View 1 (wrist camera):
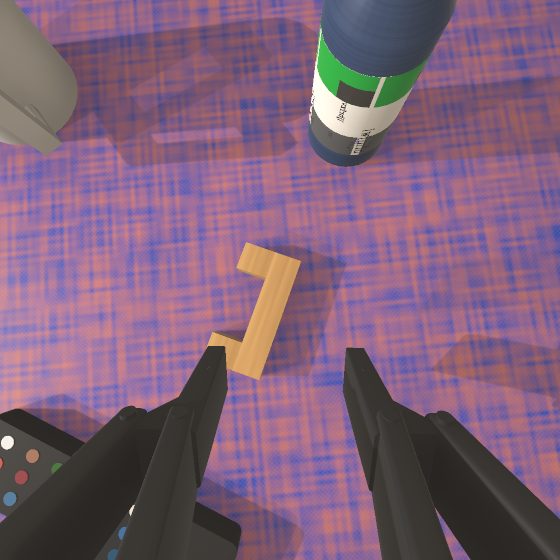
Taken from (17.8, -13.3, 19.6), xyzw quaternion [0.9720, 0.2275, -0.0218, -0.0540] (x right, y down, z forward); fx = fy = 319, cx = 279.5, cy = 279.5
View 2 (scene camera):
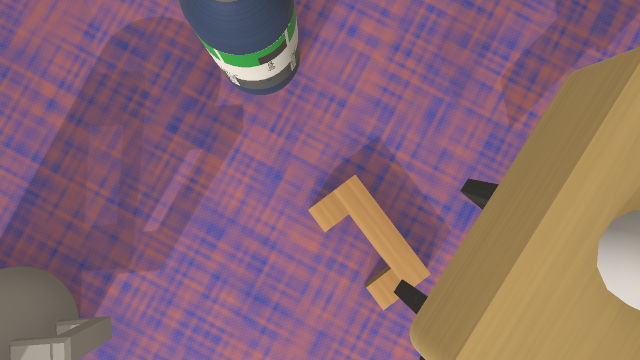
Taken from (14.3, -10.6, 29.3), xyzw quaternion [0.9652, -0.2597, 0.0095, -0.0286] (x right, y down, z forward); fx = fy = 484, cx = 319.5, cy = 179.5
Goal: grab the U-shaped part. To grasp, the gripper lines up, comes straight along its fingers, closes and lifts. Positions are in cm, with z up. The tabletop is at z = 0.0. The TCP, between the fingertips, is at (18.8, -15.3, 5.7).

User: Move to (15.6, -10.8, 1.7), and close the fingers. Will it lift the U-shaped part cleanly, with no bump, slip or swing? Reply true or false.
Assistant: false

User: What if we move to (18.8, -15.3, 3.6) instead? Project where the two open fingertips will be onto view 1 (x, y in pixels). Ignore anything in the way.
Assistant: (234, 361) and (336, 363)

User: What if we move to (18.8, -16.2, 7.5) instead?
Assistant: (206, 399) and (342, 401)
